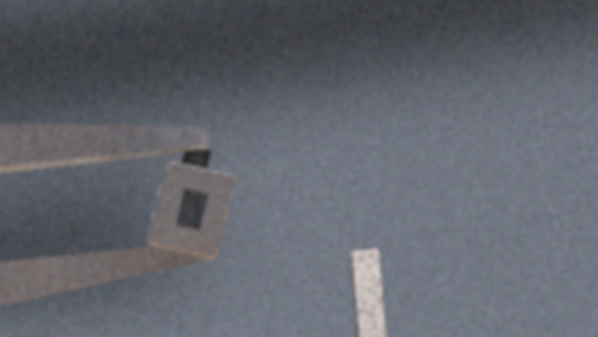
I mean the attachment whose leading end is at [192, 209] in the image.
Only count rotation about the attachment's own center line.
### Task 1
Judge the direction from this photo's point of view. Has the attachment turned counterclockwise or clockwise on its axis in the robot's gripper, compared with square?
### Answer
Clockwise
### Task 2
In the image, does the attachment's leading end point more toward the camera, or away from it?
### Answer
Toward
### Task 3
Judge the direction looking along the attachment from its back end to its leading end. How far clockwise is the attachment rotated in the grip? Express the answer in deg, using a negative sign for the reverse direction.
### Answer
-18
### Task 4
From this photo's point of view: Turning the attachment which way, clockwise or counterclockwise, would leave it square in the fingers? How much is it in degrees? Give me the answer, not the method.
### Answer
Counterclockwise, 18 degrees
